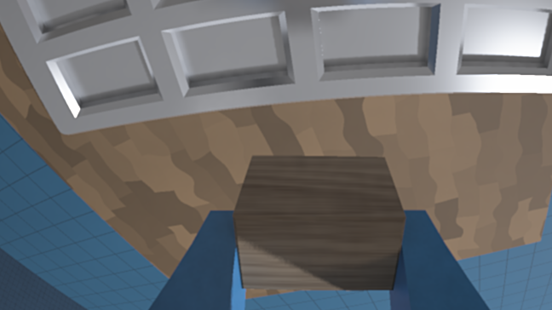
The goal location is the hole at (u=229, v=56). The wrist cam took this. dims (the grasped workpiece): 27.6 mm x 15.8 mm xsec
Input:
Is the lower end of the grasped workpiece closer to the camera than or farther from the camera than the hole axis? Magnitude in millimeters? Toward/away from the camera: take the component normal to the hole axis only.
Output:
2.9 mm farther
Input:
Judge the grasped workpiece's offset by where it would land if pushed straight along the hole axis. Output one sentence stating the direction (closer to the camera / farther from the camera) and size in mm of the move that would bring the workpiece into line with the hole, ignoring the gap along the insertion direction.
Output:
Move it 2.9 mm closer to the camera.
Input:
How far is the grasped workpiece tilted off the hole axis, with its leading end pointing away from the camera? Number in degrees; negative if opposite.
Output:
18
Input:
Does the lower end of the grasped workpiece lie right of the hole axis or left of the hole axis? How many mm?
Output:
25.7 mm right
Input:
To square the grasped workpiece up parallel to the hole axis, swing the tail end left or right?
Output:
right
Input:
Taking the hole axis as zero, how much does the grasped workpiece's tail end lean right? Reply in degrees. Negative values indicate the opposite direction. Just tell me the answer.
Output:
-4
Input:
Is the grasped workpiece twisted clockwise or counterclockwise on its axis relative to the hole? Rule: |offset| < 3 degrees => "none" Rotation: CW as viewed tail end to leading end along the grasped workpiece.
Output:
clockwise
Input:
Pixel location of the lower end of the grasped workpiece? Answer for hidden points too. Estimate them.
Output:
[318, 188]
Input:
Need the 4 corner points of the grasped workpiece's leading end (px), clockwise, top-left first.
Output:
[255, 156], [381, 158], [375, 217], [259, 216]
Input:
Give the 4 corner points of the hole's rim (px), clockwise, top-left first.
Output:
[168, 35], [278, 18], [288, 78], [187, 91]
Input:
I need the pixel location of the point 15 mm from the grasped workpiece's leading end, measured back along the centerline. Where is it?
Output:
[318, 227]
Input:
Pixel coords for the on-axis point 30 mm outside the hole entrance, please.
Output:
[211, 117]
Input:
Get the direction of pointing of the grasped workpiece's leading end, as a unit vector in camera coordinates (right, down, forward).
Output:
[0.03, -0.53, 0.85]
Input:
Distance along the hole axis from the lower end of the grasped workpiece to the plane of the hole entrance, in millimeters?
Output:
46.9 mm
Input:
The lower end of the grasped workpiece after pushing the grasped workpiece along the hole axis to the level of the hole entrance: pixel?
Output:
[313, 74]
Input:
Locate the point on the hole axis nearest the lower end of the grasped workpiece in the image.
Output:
[198, 166]
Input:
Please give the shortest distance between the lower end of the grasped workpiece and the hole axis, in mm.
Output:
25.9
